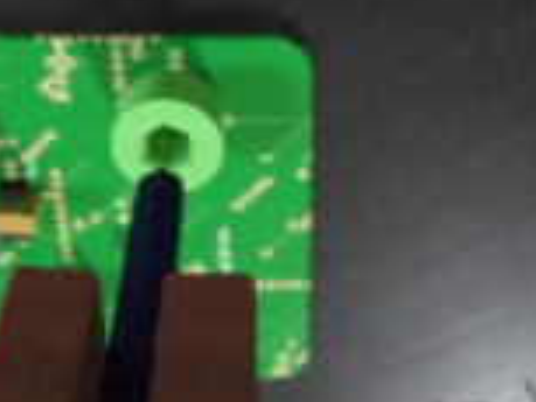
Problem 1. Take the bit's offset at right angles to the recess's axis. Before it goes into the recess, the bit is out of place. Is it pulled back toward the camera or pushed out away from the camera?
Pulled back
